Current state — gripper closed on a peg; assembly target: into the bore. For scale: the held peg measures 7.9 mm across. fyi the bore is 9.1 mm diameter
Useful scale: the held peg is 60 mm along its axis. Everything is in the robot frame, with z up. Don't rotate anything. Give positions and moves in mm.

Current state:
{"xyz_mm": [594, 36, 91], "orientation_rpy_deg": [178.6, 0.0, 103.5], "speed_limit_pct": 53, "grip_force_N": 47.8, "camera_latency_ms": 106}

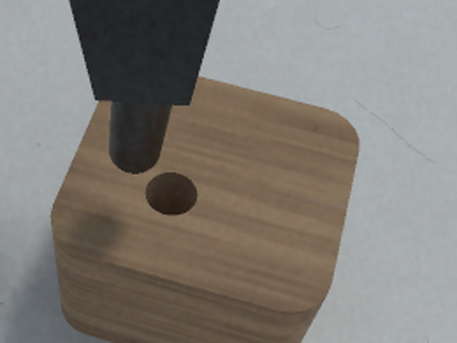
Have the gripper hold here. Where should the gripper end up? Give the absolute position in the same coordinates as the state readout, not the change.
[594, 36, 91]
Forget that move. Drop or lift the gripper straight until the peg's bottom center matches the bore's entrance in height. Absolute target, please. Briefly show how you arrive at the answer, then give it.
Now at [594, 36, 91]
Move by [0, 0, -18]
x: 594 + 0 = 594
y: 36 + 0 = 36
z: 91 - 18 = 73
Final answer: [594, 36, 73]
